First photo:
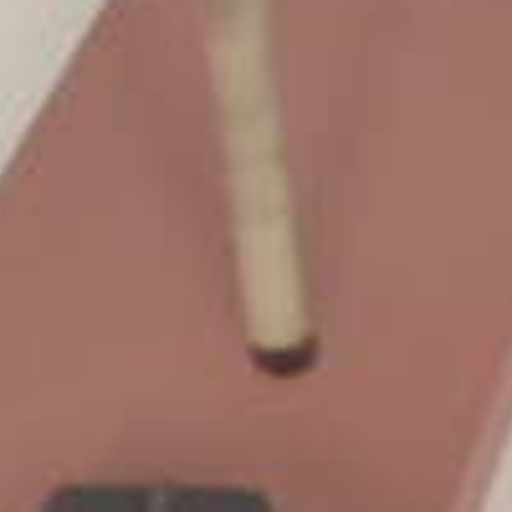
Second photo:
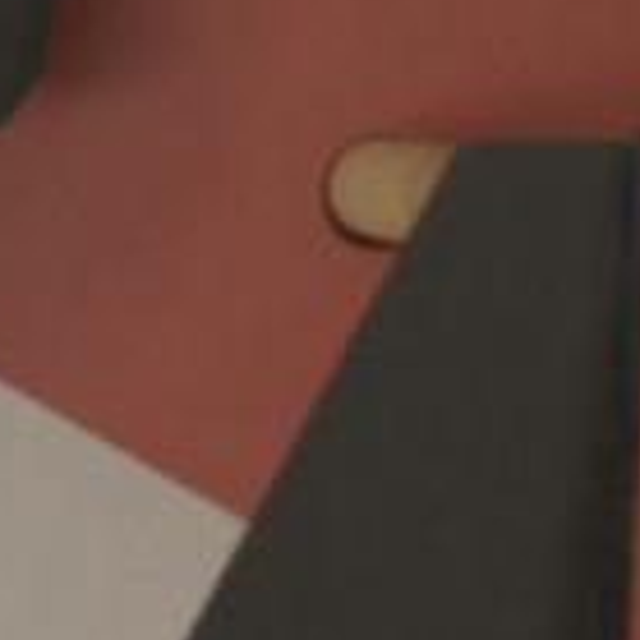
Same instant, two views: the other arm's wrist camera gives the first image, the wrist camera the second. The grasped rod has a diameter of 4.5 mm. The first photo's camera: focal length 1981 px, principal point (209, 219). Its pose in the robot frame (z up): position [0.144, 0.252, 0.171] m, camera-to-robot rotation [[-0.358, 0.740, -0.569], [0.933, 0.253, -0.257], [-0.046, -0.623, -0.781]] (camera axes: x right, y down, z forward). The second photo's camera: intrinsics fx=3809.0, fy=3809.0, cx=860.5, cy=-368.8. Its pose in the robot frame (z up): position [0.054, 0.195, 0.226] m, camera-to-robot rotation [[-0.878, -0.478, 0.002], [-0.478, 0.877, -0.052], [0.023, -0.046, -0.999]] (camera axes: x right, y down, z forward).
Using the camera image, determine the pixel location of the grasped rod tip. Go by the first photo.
(277, 333)
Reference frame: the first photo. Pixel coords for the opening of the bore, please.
(284, 348)
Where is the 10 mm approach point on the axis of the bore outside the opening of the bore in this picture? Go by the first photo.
(282, 271)
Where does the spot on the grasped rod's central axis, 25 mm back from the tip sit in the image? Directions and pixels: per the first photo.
(237, 34)
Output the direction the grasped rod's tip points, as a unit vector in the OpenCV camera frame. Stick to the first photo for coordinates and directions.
[0.13, 0.88, 0.46]
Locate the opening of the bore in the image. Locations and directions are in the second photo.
(379, 193)
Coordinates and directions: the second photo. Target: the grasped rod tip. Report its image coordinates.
(375, 186)
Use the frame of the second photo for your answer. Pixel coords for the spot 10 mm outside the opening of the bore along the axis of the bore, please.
(356, 215)
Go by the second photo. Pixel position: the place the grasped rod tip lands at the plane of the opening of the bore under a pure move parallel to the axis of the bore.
(380, 181)
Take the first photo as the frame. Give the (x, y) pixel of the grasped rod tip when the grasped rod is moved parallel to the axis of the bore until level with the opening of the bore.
(277, 349)
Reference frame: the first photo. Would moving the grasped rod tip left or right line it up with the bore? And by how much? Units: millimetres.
right, 0.5 mm
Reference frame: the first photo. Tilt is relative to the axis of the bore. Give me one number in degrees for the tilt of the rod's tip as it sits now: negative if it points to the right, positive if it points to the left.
-5°
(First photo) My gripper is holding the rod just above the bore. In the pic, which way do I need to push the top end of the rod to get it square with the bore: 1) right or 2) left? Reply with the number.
1
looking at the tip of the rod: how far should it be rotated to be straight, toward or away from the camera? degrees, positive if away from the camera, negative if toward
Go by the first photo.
+24°
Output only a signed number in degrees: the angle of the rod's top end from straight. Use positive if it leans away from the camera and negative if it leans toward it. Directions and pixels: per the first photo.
24
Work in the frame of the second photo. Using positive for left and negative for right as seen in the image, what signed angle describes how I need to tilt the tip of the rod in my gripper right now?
-24°
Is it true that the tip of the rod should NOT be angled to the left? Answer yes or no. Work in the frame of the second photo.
yes
